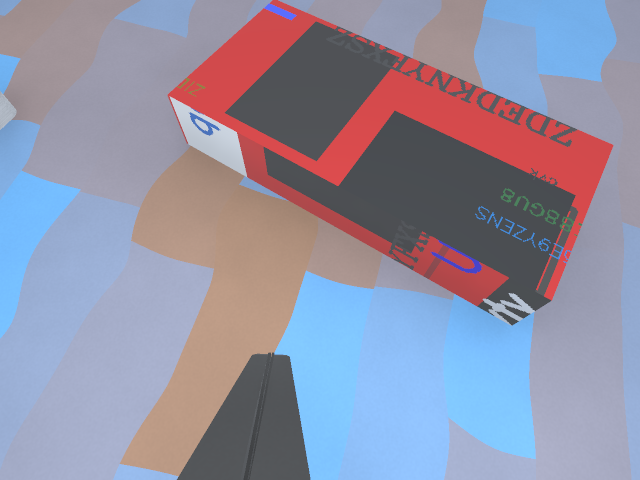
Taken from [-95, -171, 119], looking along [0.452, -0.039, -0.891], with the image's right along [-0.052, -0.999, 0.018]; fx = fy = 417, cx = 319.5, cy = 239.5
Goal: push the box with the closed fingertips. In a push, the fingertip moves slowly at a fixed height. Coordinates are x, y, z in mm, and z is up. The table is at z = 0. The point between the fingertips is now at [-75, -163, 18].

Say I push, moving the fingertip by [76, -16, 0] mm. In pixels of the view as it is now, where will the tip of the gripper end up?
[322, 117]

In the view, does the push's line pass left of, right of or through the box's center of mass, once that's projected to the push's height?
Left of it

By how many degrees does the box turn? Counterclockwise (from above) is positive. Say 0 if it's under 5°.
-21

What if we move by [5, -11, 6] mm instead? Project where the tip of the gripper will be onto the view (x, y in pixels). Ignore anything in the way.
[317, 330]

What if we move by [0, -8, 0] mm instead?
[304, 360]
